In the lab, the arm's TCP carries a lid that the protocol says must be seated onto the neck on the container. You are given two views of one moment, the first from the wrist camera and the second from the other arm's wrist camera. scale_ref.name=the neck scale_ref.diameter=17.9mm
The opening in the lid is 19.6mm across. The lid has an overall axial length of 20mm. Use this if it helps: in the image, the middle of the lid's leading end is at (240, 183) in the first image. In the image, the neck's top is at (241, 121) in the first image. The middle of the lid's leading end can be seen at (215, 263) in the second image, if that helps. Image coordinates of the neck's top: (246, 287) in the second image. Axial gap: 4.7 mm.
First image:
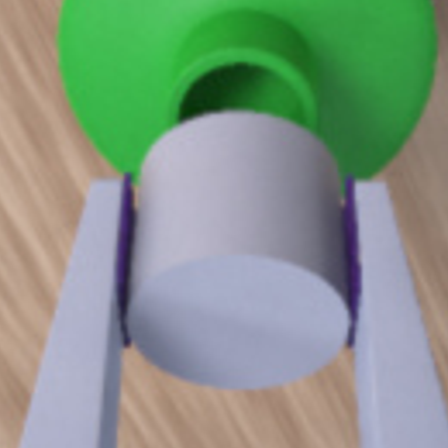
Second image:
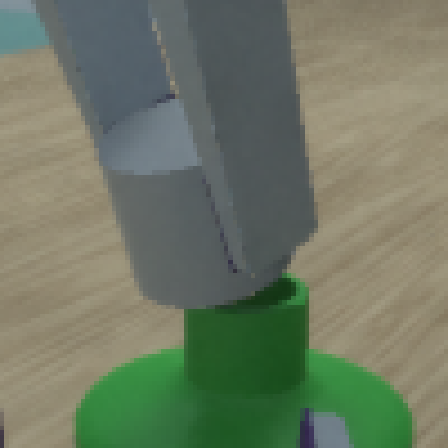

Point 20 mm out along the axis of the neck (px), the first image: (235, 210)
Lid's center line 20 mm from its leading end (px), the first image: (237, 325)
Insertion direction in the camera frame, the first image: [-0.02, -0.37, 0.93]
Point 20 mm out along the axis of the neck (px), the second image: (249, 149)
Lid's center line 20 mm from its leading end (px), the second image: (181, 132)
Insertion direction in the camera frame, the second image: [-0.01, 0.94, 0.35]
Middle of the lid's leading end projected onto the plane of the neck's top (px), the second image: (215, 295)
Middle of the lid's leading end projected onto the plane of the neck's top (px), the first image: (241, 164)
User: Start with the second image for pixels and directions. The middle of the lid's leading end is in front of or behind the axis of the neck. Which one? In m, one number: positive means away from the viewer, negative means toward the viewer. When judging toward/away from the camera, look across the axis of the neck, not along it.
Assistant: -0.0032
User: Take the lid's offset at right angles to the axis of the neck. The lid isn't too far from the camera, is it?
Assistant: No, it isn't.
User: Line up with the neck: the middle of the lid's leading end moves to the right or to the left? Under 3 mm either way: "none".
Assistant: Right
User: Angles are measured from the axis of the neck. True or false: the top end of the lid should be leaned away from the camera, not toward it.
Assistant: True
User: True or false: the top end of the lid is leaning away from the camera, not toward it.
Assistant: False
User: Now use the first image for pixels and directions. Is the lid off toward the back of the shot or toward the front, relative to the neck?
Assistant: Toward the back
